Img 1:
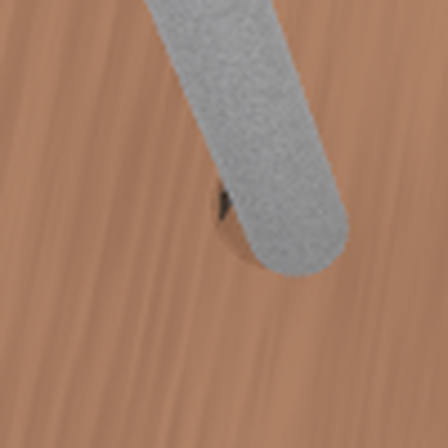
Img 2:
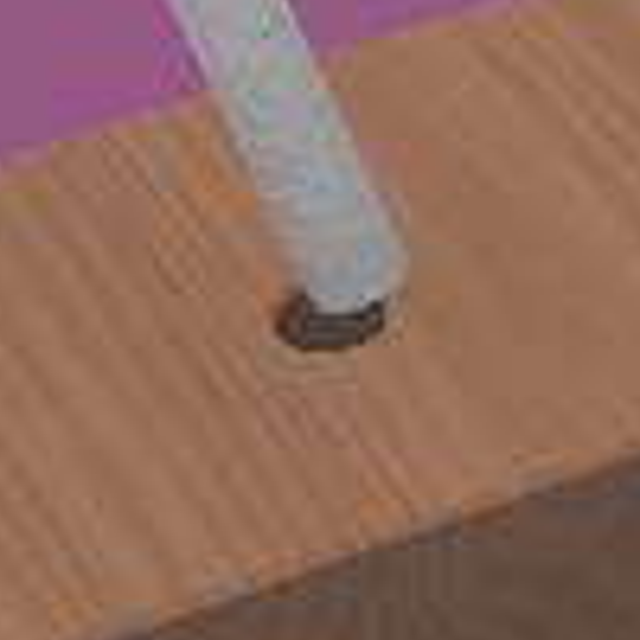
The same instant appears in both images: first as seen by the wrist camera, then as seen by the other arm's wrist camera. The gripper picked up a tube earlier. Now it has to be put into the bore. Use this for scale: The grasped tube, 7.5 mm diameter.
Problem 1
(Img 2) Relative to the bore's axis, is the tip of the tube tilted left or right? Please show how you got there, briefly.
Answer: Tip at (360, 282)
20 mm back along its center line: (253, 54)
If it were straight, that would be at (339, 56)
The difference has a component of 85.5 px left
At about 14.13 px/mm, that's 85.5 / 14.13 = 6.1 mm
Its rear end leans asin(6.1 / 20) = 18° that way, so its tip points right
Final answer: right

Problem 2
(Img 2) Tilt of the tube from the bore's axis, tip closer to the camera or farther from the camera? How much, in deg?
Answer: closer, 9°

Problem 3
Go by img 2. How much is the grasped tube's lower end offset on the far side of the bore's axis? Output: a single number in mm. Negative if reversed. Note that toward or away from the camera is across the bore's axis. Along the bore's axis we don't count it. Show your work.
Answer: Tip at (360, 282), bore at (329, 313)
Gap along the axis ≈ 3.2 mm
Pushed straight in, it lands at (363, 317)
Its miss has a component of 7.0 px closer to the camera
Scale that way ≈ 8.24 px/mm
Offset = 7.0 / 8.24 = 0.8 mm
Final answer: -0.8
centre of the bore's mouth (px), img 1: (273, 206)
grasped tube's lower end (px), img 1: (297, 229)
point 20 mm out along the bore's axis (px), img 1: (278, 166)
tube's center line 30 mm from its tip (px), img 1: (223, 37)
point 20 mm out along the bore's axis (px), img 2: (306, 90)
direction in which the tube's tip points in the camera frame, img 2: [0.38, 0.79, 0.48]
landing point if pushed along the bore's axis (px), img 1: (296, 234)
